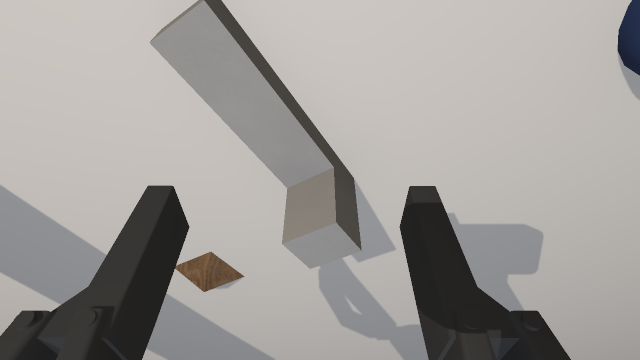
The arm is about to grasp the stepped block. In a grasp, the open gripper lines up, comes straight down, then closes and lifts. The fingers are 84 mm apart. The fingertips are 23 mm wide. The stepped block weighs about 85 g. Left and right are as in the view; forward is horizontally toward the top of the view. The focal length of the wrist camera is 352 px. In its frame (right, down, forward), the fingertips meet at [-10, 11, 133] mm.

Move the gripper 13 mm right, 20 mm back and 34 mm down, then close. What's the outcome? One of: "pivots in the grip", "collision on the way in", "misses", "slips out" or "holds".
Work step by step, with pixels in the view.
Open fingertips: [240, 184] and [412, 184]
Their height above the table: 38 mm
Way in: clear.
The fingers overlap it by 17 mm from their tips.
They meet a corner or a slope.
That's too steep for friction to hold.
Answer: slips out
